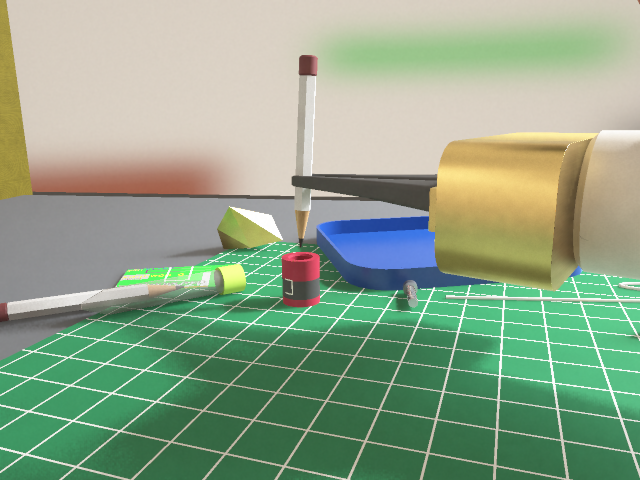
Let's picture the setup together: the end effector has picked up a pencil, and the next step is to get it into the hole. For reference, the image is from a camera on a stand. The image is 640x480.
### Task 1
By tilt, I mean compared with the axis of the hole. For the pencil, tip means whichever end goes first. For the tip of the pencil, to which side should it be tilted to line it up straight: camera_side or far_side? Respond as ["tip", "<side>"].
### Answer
["tip", "far_side"]
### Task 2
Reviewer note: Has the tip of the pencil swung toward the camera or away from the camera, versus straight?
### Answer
The tip has swung 2° toward the camera.
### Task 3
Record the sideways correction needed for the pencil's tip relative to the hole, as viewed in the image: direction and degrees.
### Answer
Right, 4°
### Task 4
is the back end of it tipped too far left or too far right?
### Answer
right
